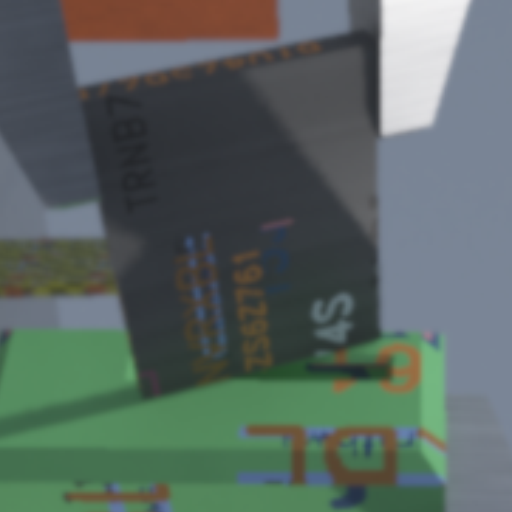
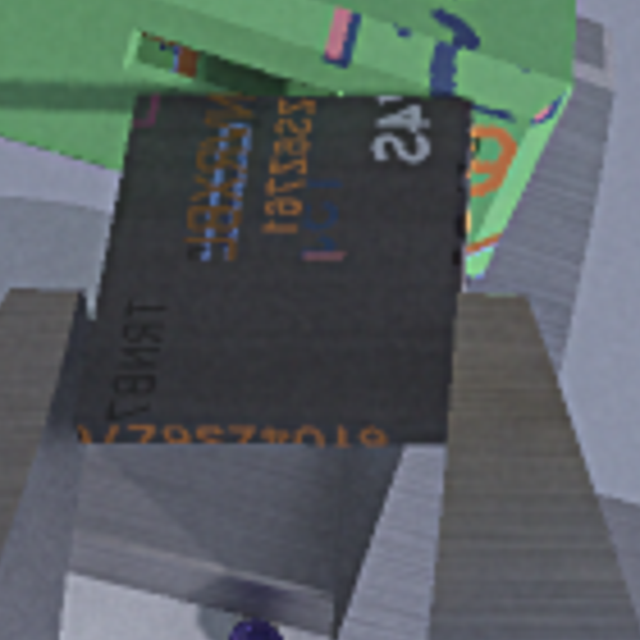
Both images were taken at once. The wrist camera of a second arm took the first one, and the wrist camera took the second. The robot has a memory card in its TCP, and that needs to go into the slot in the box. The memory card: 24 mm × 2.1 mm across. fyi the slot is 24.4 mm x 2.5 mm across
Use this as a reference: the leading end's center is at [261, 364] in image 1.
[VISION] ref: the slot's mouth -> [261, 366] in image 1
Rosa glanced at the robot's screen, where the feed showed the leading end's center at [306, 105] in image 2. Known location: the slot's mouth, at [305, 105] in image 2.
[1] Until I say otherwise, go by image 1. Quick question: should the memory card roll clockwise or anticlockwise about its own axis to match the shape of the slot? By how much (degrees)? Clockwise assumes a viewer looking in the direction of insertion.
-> Clockwise, 21 degrees
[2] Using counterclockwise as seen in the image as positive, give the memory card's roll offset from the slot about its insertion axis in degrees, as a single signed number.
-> 21
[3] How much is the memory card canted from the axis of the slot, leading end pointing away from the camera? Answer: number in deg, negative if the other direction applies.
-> 0
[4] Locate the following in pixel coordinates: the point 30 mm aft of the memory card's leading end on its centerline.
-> [229, 86]
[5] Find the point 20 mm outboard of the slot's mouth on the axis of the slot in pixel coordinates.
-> [240, 194]
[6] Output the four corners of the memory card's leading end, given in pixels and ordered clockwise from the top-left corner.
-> [137, 387], [374, 327], [381, 341], [143, 402]
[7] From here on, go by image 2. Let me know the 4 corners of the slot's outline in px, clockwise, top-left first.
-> [140, 38], [472, 143], [460, 168], [132, 66]
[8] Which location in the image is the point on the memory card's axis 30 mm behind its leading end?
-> [269, 411]
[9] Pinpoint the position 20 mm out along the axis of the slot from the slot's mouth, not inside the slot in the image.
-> [281, 301]
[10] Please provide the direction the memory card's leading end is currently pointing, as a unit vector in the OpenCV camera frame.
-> [-0.01, -0.81, 0.59]
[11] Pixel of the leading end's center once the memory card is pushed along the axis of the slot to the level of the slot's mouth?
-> [306, 104]
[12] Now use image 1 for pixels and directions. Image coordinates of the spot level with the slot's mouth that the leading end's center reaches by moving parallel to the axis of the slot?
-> [261, 365]
